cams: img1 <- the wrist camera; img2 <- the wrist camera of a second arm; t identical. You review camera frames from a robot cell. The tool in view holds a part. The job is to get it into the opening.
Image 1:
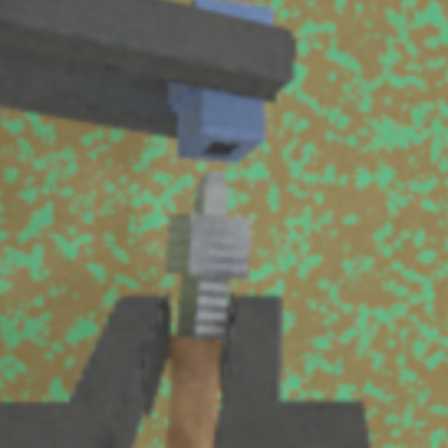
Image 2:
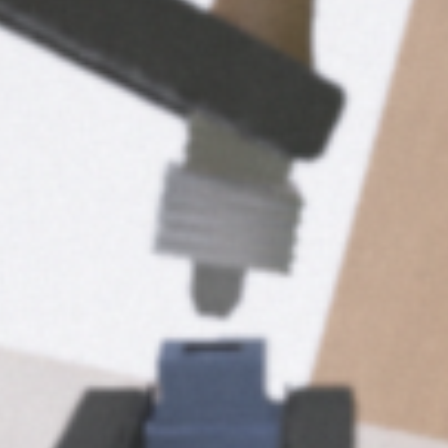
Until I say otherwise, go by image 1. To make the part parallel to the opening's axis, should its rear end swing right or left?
Right
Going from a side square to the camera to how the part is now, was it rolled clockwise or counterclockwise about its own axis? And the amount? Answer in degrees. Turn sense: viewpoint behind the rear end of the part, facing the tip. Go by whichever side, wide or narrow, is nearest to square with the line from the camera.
Can't tell exactly from this view: somewhere between 29 degrees clockwise and 10 degrees counterclockwise. A closer look or another angle would help.
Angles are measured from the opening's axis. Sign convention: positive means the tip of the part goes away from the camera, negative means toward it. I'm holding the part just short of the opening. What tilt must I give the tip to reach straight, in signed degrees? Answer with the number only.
10
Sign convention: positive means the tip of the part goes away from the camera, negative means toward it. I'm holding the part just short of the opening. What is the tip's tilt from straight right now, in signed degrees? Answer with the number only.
-10
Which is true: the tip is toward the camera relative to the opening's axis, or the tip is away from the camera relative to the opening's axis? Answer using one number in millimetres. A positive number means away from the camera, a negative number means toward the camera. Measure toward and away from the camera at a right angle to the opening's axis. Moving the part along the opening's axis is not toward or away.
-0.5
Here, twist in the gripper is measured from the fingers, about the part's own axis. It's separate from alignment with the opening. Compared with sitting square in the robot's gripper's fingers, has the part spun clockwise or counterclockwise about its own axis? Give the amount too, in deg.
Clockwise, 20 degrees
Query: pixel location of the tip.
(213, 172)
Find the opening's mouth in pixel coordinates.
(220, 149)
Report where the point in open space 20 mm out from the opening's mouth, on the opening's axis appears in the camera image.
(221, 260)
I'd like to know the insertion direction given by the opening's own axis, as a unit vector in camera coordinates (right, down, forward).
[-0.02, -0.99, 0.13]
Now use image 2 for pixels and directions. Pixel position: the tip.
(211, 316)
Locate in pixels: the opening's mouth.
(213, 347)
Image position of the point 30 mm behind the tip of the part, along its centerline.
(251, 80)
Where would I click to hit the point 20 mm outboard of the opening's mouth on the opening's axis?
(206, 193)
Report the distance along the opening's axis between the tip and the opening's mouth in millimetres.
4.4 mm
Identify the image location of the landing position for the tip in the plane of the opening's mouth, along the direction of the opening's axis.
(212, 349)
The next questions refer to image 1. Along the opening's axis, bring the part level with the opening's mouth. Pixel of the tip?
(213, 148)
